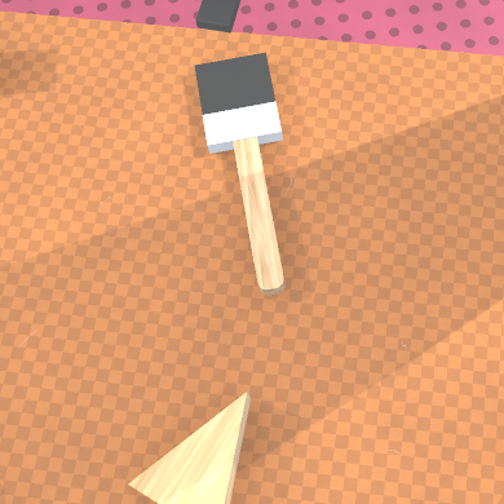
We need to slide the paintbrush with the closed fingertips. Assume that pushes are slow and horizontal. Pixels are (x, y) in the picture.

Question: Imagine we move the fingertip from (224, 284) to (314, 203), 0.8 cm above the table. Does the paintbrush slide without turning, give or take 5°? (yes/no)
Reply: no
